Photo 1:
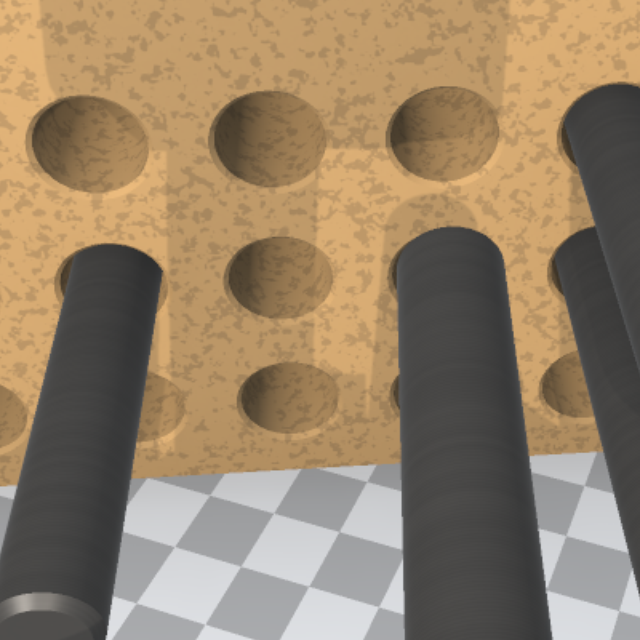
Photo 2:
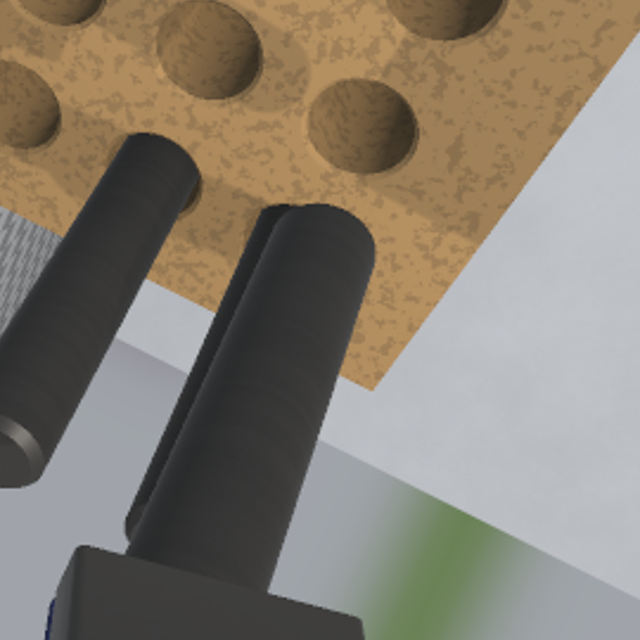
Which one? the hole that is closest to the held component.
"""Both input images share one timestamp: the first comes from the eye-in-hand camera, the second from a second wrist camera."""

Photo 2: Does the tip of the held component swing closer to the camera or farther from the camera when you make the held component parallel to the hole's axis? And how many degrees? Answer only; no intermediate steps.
2° closer
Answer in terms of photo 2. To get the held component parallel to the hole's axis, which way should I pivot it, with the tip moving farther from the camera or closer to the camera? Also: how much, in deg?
2° closer
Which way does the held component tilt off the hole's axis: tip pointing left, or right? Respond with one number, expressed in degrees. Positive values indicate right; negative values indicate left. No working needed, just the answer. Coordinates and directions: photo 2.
1
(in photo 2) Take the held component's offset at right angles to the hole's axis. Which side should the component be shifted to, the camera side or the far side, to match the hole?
The far side, 1.8 mm.
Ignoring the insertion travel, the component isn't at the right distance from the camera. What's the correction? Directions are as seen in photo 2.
Move it farther from the camera.
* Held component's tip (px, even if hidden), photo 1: x=450, y=263
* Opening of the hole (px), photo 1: x=445, y=138
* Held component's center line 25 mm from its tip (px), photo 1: x=461, y=407
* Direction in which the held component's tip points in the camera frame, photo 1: [-0.07, -0.60, 0.80]
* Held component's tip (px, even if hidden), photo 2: x=325, y=243
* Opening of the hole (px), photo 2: x=359, y=130
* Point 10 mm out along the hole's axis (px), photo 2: x=345, y=167
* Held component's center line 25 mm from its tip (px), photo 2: x=276, y=366
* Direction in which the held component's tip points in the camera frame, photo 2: [0.32, -0.58, 0.75]
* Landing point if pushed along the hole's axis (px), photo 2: x=368, y=122
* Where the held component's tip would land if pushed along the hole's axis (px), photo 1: x=432, y=135
